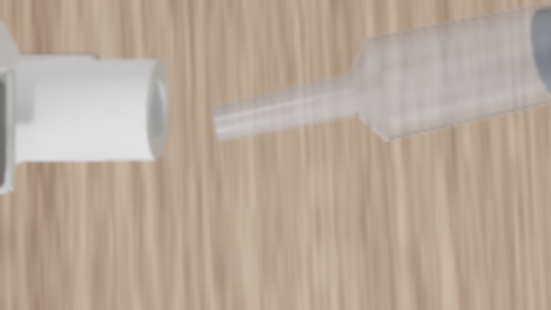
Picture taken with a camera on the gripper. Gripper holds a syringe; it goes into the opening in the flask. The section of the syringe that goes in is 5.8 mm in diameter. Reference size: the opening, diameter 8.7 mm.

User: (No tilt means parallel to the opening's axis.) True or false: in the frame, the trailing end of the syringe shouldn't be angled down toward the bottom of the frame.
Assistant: False
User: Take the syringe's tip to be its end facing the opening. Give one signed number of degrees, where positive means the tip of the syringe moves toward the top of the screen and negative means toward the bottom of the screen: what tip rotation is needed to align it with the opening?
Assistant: 12
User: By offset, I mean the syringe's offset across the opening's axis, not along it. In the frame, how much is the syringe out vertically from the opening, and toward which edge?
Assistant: 2.0 mm, toward the bottom edge
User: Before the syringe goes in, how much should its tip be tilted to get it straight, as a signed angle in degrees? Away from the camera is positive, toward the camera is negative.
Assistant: +10°
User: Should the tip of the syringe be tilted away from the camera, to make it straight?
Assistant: Yes
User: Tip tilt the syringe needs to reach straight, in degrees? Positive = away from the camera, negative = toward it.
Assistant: +10°
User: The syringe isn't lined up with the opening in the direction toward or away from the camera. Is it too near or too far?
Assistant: Too near
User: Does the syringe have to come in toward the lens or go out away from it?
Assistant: out
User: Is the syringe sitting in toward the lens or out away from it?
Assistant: in
